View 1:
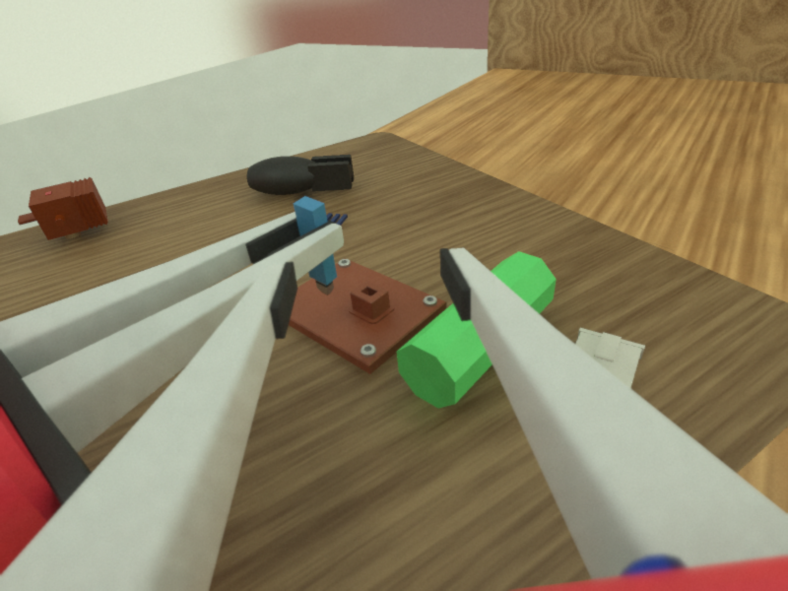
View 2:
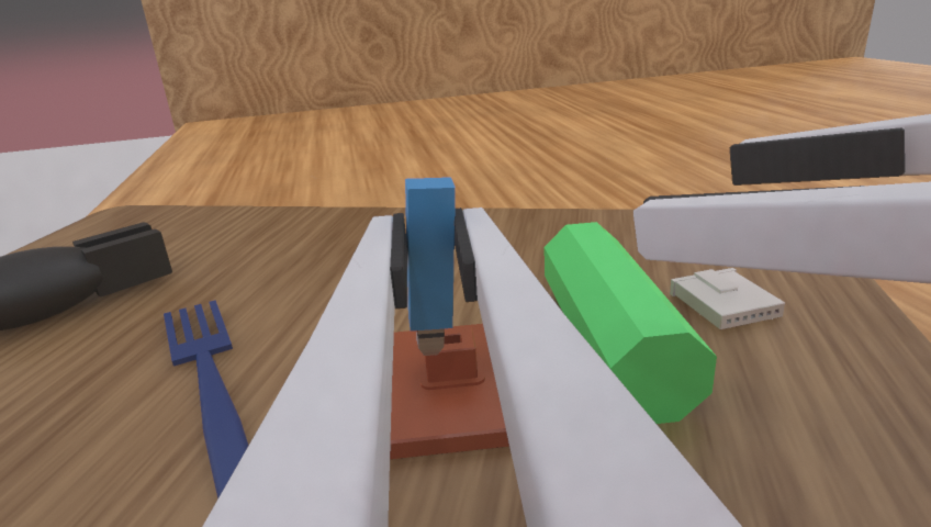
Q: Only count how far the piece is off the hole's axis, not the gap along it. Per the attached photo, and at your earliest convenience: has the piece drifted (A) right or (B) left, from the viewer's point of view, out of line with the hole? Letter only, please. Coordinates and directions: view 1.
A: B

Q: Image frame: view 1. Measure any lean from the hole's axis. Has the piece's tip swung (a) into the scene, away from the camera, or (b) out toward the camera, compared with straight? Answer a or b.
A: a

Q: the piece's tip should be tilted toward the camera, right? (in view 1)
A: yes

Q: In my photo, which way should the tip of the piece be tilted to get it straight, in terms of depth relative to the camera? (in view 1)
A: Toward the camera

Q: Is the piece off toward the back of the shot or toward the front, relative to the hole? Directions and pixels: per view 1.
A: Toward the front
